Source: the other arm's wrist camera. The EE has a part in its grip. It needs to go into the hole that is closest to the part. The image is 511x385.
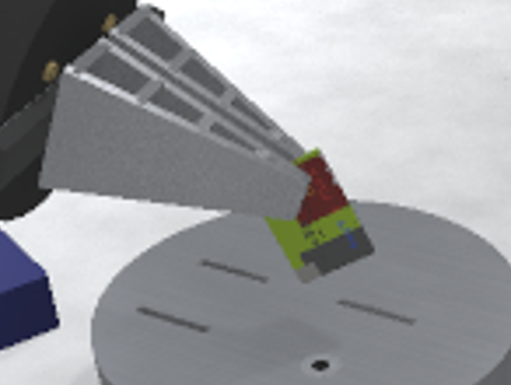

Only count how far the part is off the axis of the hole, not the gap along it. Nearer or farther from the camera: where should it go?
nearer

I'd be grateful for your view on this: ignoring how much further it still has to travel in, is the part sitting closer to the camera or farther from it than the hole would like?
farther

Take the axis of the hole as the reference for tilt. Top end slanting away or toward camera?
away

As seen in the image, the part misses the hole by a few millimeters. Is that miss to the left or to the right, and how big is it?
To the left, 9.6 mm

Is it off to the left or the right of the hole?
left

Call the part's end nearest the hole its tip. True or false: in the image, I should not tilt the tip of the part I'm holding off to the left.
False

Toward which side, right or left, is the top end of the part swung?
left
